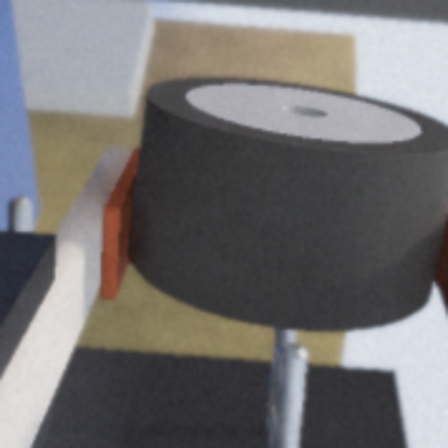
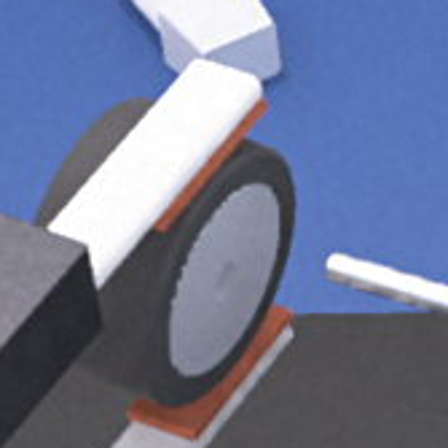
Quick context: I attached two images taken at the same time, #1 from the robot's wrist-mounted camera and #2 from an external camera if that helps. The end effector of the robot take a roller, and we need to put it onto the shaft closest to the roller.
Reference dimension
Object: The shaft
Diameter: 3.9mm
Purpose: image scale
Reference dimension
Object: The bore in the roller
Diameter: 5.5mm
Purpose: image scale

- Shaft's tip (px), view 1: [292, 346]
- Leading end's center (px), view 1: [279, 271]
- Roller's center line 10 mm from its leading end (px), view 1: [291, 192]
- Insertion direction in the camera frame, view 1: [-0.08, 0.96, 0.28]
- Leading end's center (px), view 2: [225, 280]
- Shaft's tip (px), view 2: [328, 265]
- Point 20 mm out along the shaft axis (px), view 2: [194, 225]
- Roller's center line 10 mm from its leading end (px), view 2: [161, 253]
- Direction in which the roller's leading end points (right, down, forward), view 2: [0.90, 0.35, -0.25]
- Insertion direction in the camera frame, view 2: [0.93, 0.26, -0.26]
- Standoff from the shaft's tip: 12.7 mm
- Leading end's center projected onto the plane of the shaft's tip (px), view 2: [310, 305]
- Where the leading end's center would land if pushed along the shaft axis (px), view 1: [272, 365]
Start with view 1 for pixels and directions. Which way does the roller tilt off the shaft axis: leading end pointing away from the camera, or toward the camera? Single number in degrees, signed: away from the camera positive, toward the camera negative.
-3.8
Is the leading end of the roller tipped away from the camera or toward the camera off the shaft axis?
Toward
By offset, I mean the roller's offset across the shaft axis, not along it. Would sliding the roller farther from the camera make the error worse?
No
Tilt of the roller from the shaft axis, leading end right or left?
Left
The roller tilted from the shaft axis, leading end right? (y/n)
No
